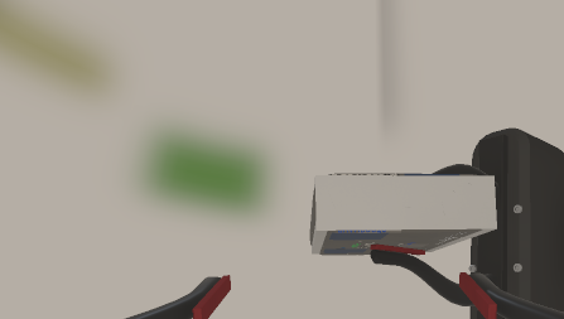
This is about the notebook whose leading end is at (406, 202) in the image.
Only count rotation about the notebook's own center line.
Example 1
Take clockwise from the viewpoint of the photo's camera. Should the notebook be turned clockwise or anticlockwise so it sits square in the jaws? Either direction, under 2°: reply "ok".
clockwise
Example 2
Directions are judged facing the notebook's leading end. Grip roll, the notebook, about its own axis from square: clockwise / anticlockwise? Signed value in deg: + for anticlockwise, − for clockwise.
3.3
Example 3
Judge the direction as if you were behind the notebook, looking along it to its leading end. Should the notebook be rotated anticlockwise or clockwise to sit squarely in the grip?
anticlockwise
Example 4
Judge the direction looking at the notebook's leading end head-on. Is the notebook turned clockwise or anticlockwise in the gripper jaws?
anticlockwise
